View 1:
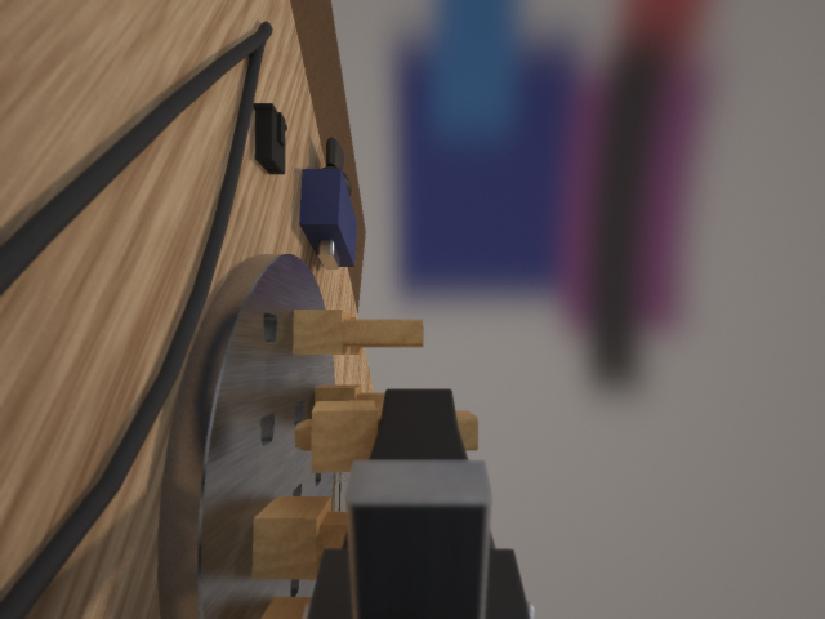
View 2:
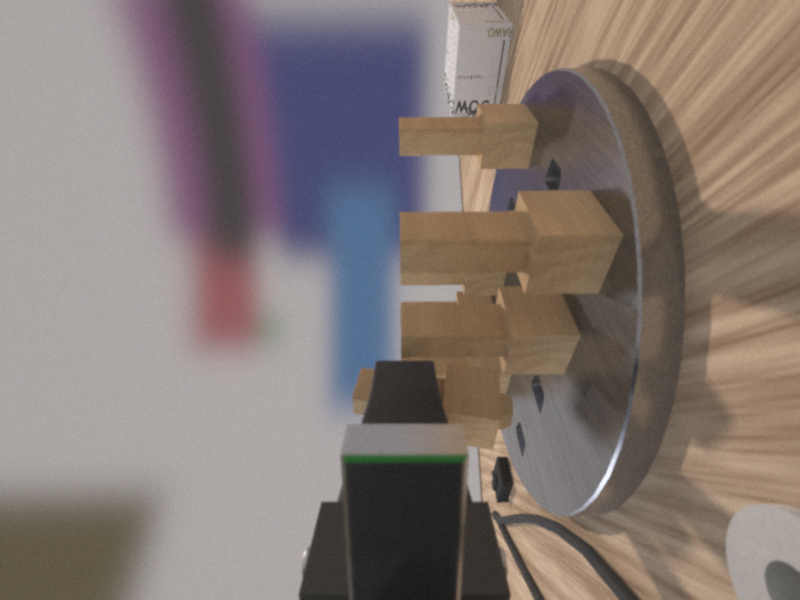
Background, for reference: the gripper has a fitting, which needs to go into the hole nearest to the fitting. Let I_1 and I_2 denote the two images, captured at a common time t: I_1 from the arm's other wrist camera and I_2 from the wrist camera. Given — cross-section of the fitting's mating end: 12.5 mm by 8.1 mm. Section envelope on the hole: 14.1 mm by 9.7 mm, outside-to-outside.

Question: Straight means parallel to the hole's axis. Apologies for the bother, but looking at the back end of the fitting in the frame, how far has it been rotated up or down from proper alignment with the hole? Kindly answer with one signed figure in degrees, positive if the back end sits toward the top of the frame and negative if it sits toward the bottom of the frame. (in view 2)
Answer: +8.1°
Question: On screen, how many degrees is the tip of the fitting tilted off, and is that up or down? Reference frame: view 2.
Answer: 8.1°, down
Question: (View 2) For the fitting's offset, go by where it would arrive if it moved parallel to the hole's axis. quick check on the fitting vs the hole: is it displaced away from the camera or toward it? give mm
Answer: toward the camera, 5.1 mm
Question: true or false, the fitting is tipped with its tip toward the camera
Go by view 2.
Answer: true
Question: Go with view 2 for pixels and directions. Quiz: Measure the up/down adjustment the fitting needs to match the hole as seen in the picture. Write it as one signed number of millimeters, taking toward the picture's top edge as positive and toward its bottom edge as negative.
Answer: +6.9 mm
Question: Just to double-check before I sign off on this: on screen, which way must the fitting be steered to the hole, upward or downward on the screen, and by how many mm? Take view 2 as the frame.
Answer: Upward, 6.9 mm
